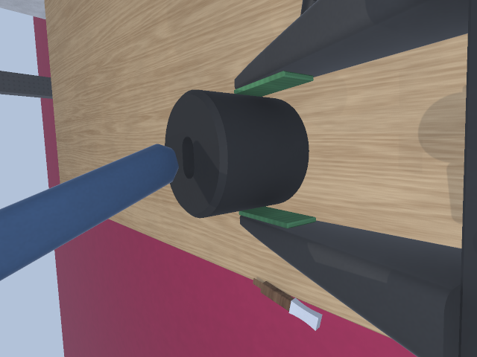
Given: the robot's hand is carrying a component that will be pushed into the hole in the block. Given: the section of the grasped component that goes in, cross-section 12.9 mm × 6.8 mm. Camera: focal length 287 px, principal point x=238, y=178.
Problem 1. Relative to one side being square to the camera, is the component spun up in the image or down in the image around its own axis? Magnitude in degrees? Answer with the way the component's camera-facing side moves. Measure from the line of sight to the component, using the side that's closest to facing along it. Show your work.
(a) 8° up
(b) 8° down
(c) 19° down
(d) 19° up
Across its leading end, its midline runs from x=169, y=147 to x=175, y=170
Square to the camera, that would run from x=166, y=148 to x=178, y=169
So it's rolled about 19° down in the image
Answer: c

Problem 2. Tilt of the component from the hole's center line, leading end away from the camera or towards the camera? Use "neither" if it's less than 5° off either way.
Away

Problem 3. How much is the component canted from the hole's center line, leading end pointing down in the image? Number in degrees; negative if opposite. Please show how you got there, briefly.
Leading end at x=172, y=159
30 mm back along its center line: x=83, y=203
If it were straight, that would be at x=62, y=164
The difference has a component of 38.8 px down in the image
At about 4.0 px/mm, that's 38.8 / 4.0 = 9.7 mm
Its rear end leans asin(9.7 / 30) = 19° that way, so its leading end points up in the image
Answer: -19

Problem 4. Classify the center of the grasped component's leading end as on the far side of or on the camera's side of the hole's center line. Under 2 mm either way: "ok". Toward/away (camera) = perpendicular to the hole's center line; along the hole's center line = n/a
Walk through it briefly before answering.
Leading end at x=172, y=159, hole at x=188, y=157
Gap along the axis ≈ 7.5 mm
Pushed straight in, it lands at x=193, y=158
Its miss has a component of 5.6 px towards the camera
Scale that way ≈ 1.35 px/mm
Offset = 5.6 / 1.35 = 4.1 mm
Answer: Camera's side
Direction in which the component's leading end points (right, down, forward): [0.55, -0.41, 0.73]
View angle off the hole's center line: 64°
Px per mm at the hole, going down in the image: 2.9
